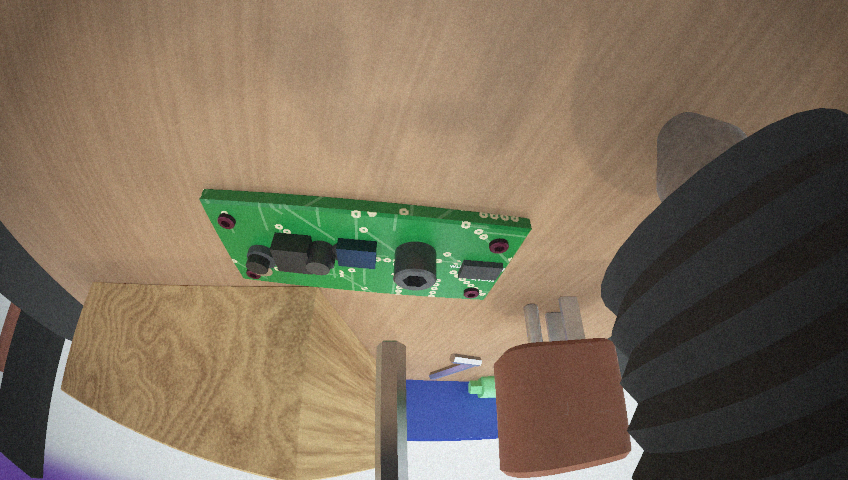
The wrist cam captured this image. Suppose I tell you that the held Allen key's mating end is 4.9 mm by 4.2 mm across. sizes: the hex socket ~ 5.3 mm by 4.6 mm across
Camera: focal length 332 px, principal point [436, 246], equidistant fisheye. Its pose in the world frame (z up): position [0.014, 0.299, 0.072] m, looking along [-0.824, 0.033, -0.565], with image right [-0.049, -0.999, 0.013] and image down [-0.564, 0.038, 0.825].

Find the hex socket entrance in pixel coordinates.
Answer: [414, 281]
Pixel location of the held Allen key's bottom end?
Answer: [391, 344]
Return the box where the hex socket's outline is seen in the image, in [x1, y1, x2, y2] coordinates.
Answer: [402, 275, 427, 286]
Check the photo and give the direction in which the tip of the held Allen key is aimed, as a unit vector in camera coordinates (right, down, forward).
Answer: [-0.05, -0.79, 0.62]
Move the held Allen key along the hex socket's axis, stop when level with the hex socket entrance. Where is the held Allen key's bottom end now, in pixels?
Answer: [395, 264]
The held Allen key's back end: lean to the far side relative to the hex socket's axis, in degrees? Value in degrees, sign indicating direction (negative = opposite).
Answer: -4
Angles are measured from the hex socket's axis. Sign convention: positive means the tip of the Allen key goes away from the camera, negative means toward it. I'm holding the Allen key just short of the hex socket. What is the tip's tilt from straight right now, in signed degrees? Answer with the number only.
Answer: 4
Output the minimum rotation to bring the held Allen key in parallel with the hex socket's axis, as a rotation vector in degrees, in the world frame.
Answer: [-2, -4, 0]
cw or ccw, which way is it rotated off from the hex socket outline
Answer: ccw
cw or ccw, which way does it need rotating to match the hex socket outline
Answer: cw
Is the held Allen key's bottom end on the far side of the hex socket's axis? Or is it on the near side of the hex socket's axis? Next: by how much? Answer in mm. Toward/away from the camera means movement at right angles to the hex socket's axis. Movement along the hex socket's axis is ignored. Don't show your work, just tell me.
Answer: 6.4 mm to the near side
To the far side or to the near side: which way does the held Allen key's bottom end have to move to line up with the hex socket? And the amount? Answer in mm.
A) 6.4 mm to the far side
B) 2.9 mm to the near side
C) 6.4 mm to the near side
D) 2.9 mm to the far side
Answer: A
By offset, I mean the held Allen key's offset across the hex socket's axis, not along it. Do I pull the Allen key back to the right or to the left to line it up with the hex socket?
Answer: right
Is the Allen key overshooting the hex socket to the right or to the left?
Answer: left
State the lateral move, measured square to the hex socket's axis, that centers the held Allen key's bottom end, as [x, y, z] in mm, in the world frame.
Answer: [-7.0, -3.0, 0.0]
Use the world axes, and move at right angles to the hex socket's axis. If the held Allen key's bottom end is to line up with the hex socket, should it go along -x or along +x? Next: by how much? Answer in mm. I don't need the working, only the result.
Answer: 7.0 mm -x
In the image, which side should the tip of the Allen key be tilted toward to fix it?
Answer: Right
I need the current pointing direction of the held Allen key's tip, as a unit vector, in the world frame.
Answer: [-0.06, 0.04, -1.00]
